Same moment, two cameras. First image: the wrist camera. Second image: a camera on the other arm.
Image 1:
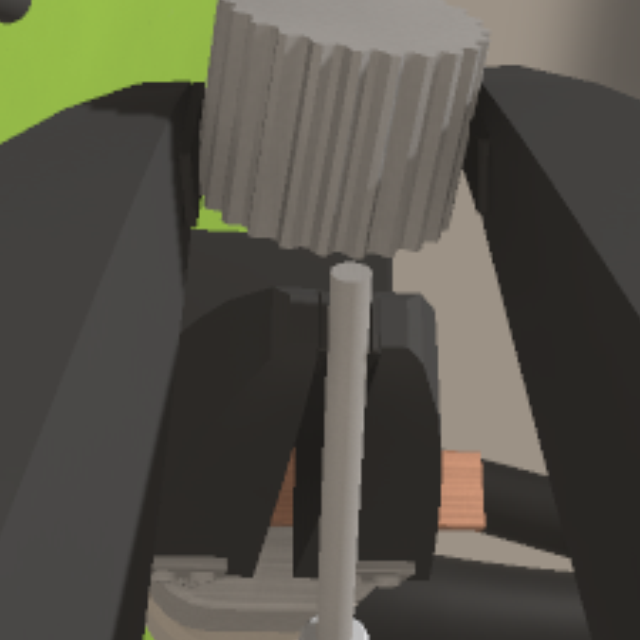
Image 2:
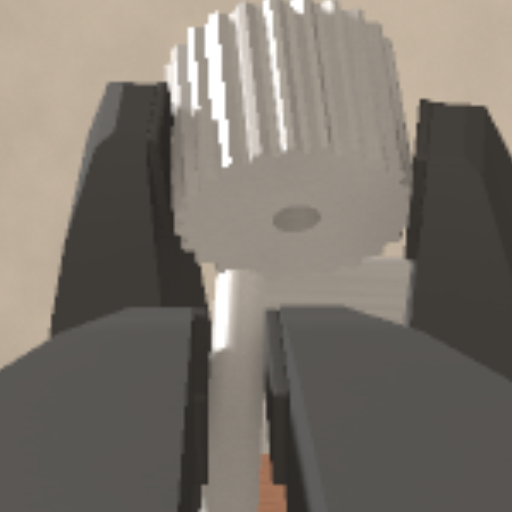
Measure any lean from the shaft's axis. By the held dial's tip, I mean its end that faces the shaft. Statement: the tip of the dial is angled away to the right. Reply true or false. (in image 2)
true

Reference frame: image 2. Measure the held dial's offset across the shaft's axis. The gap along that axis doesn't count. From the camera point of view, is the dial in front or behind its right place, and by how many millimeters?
Behind, 17.1 mm

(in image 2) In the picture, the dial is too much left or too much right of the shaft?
Too much right

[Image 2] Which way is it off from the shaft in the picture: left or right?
Right
